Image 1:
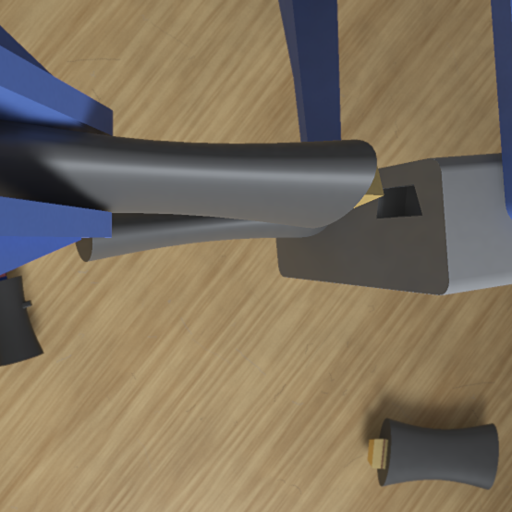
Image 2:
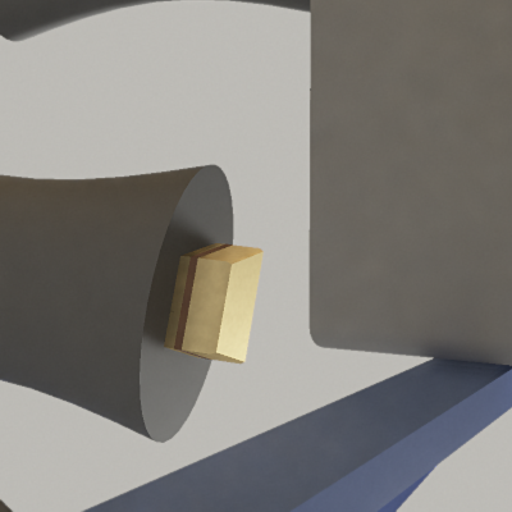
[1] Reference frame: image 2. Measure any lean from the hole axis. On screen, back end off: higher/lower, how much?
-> Higher, 3.4°
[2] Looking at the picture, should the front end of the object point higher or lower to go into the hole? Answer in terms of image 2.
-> higher
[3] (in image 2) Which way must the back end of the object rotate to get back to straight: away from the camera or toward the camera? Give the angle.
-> Away from the camera, 7.8°
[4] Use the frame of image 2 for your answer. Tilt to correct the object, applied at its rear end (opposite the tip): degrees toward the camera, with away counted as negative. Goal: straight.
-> -7.8°
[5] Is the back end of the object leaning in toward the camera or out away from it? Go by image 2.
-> toward
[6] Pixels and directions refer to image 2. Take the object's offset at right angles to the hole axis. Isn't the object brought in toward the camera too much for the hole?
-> Yes
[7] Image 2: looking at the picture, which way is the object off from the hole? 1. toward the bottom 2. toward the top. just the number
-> 1
